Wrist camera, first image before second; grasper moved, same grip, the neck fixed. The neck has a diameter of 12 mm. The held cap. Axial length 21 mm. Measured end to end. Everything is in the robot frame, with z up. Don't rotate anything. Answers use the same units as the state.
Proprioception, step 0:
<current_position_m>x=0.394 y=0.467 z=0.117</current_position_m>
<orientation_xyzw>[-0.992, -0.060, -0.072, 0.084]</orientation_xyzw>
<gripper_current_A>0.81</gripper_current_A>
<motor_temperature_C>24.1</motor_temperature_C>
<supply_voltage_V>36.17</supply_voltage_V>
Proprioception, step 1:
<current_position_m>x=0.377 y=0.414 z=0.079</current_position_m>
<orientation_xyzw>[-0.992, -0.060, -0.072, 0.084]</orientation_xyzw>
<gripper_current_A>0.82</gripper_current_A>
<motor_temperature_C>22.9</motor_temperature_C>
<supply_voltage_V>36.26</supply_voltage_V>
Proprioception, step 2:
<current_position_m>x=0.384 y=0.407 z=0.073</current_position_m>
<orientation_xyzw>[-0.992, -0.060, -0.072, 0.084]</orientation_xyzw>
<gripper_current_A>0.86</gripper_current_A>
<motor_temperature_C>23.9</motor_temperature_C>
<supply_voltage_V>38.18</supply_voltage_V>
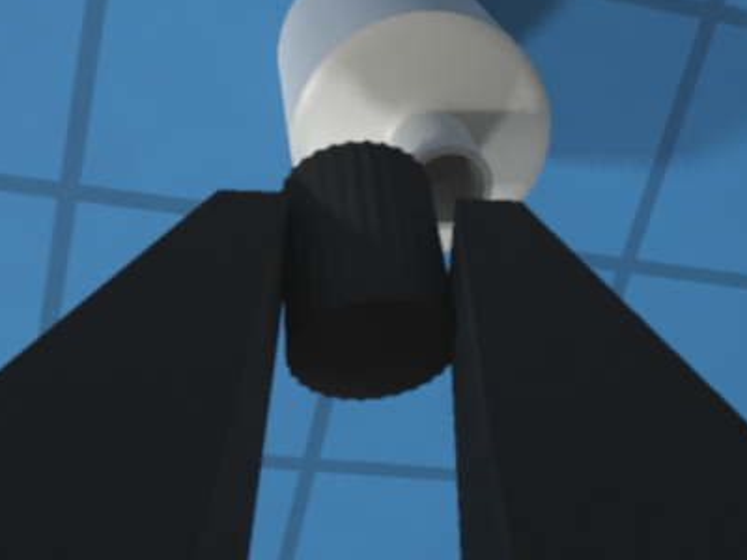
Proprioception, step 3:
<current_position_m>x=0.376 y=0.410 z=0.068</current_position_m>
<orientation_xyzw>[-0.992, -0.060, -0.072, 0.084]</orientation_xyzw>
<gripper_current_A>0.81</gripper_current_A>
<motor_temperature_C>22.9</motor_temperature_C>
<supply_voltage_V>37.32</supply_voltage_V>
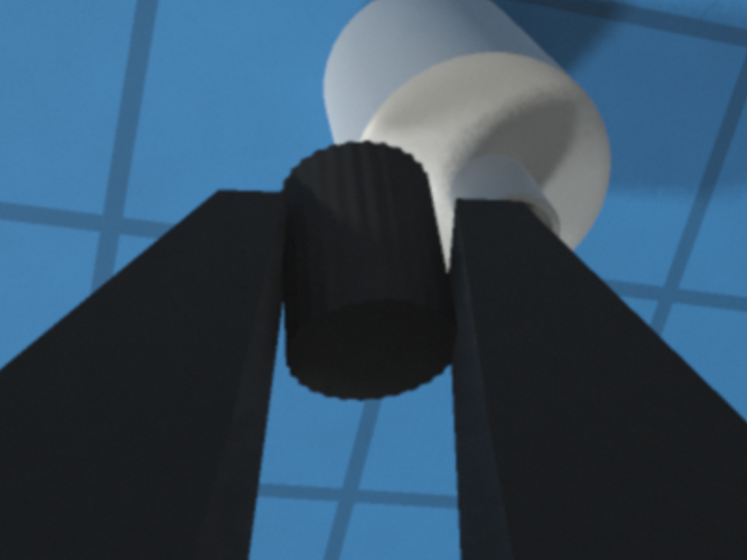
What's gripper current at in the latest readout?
0.81 A

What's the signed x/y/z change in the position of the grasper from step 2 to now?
x=-0.008 y=0.003 z=-0.005

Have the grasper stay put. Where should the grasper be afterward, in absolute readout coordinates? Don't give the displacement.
x=0.376 y=0.410 z=0.068
